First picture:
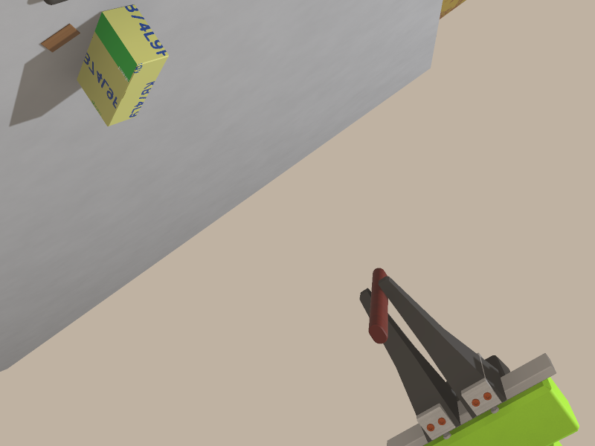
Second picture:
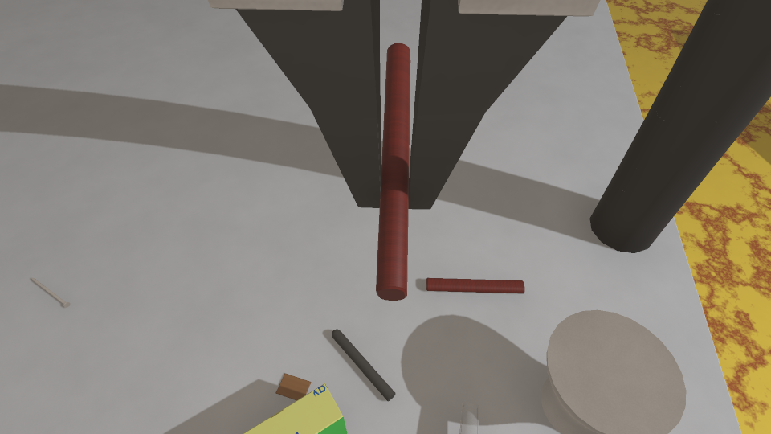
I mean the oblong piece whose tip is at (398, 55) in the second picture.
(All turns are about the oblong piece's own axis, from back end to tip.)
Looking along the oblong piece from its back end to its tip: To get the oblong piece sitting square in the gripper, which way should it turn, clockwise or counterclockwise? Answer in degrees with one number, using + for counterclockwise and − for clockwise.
-4
